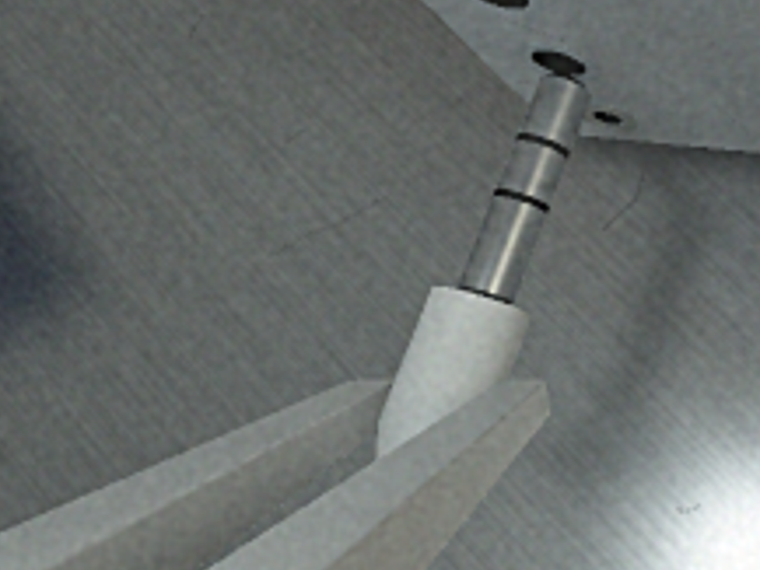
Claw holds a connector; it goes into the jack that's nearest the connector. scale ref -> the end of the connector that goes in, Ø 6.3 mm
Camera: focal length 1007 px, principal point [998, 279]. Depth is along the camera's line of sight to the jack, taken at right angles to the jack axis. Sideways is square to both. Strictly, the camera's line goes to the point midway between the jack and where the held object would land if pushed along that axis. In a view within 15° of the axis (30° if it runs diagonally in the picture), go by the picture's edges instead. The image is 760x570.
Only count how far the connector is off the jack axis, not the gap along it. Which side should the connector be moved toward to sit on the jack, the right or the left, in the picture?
left

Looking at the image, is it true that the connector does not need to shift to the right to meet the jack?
Yes

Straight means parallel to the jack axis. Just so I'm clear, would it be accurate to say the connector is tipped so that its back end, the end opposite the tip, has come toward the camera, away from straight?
No

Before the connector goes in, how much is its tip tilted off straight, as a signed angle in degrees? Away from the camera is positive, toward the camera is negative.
-4°

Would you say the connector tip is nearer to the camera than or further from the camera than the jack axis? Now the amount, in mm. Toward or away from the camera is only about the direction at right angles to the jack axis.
Further, 1 mm

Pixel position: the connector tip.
[568, 81]

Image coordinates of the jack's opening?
[559, 63]

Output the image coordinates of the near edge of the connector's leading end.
[569, 75]

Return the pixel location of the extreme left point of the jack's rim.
[531, 54]

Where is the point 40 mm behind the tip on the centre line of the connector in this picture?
[451, 382]

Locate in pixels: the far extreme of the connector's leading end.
[566, 86]

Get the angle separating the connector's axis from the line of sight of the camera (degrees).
71°

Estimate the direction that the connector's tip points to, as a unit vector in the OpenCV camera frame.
[0.23, -0.94, 0.27]

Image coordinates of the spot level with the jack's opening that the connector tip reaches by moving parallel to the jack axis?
[570, 71]

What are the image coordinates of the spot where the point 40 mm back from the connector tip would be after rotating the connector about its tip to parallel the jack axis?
[490, 389]
